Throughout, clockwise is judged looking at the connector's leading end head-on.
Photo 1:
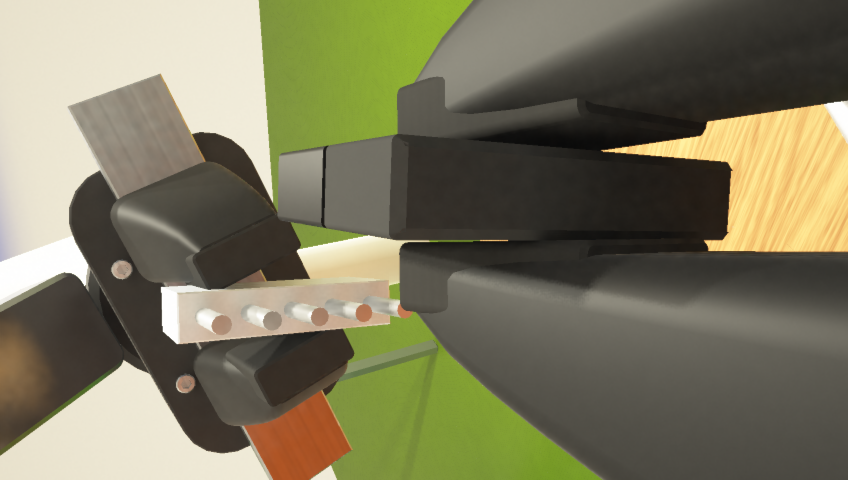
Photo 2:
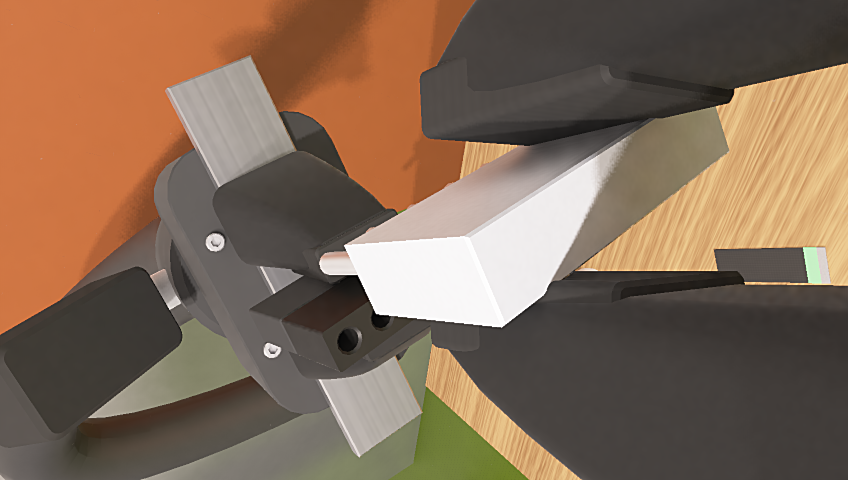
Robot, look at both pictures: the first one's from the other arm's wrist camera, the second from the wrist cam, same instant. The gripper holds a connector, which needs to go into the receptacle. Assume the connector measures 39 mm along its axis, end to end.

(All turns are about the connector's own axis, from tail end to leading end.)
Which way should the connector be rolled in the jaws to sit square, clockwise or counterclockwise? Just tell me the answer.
counterclockwise
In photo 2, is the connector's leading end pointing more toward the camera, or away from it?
away
